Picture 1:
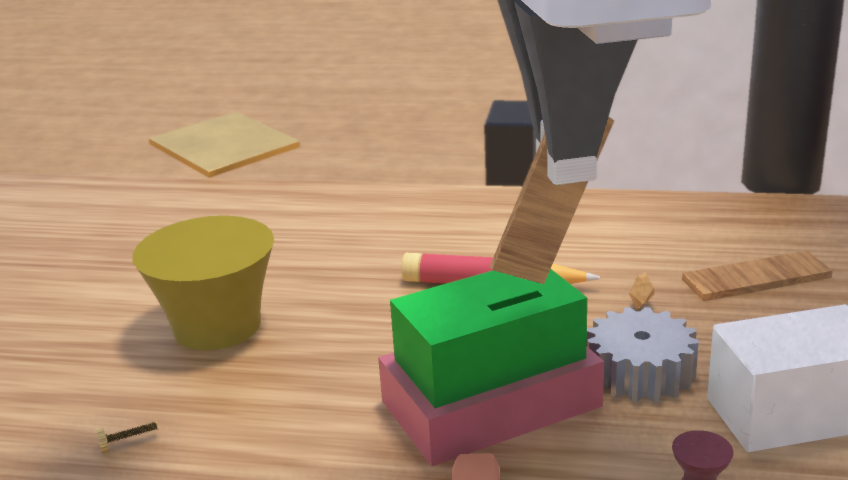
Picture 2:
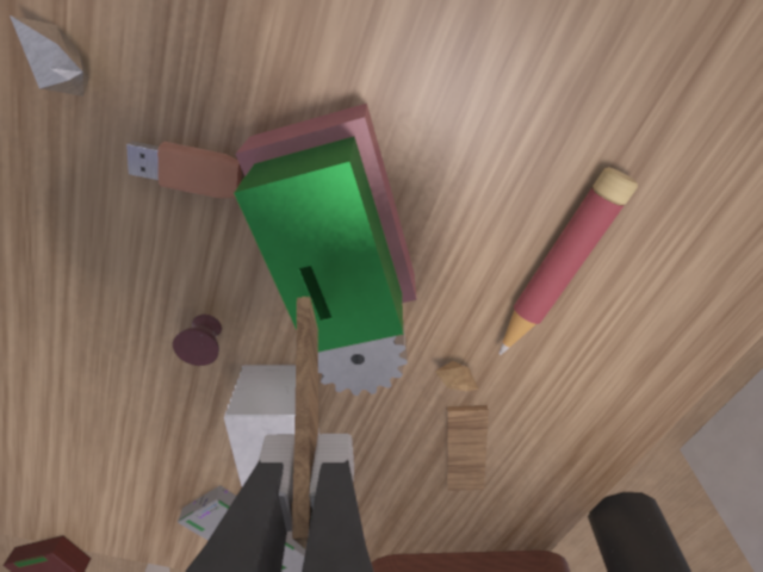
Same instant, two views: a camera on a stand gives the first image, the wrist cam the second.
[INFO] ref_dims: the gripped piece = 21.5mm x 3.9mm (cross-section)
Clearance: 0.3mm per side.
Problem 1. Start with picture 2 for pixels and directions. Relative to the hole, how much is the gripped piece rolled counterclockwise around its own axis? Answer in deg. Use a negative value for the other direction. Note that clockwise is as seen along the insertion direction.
-14
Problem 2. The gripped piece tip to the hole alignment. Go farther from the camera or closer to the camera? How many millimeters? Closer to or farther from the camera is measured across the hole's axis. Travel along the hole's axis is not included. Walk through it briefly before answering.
Picture 2: leading end at (308, 314), hole at (315, 294)
Picture 1: leading end at (516, 275), hole at (515, 300)
Let g be the gap along the axis, d the offset away from picture 2's camera, and s the offset to the right in picture 2
s ≈ -1.0 mm
In picture 2 it looks 6.9 mm out along the axis: 0.56 g + 0.83 d = 6.9
In picture 1 it looks 9.3 mm out along the axis: 0.86 g - 0.01 d + 0.51 s = 9.3
Solving: g = 11.4 mm, d = 0.6 mm
Answer: Closer, 0.6 mm
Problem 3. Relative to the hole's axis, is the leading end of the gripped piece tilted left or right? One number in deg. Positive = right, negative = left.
-11
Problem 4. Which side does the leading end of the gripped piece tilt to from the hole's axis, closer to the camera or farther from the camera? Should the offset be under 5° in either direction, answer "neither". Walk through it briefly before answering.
If it were straight, the gripped piece would be seen about 36° from end-on
It's seen about 60° from end-on
Its tail end leans 60 - 36 = 24° farther from the camera, so its leading end points closer to the camera
Answer: Closer
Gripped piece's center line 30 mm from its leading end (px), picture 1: (547, 202)
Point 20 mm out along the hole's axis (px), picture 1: (514, 253)
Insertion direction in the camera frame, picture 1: [0.05, 0.89, 0.46]
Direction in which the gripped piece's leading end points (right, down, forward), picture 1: [-0.35, 0.89, 0.29]
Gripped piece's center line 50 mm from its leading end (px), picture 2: (307, 476)
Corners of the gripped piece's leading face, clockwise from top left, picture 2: (297, 297), (310, 296), (317, 330), (306, 330)
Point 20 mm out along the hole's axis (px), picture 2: (307, 329)
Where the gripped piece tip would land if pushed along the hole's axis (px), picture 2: (312, 295)
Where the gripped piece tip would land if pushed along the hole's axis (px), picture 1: (517, 301)
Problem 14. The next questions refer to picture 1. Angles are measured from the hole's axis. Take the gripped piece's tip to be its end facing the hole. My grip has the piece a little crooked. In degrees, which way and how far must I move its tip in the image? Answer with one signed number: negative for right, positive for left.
-23°
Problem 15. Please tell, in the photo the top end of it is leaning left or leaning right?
right
